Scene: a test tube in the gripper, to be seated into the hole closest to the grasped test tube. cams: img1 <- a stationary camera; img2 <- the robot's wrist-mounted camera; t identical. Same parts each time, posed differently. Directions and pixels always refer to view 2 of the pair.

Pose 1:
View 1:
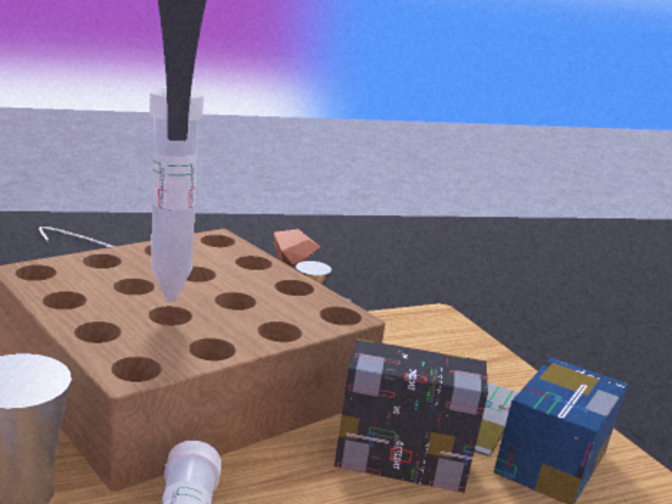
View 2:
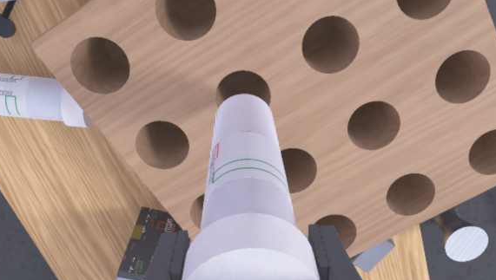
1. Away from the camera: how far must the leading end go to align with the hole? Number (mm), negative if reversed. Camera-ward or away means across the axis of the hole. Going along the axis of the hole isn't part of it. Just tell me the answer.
0.0
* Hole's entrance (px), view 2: [243, 97]

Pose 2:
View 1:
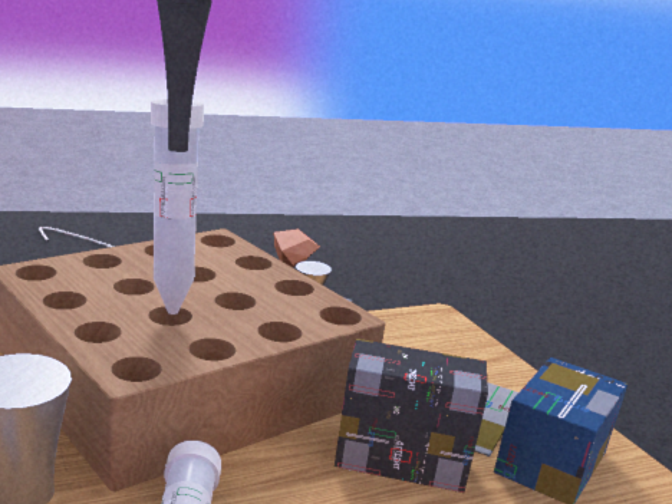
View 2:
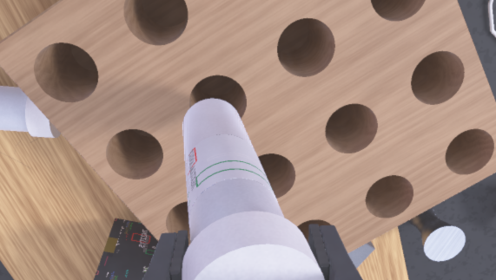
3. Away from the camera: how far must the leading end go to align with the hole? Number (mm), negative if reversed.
-1.7
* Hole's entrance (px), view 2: [218, 103]
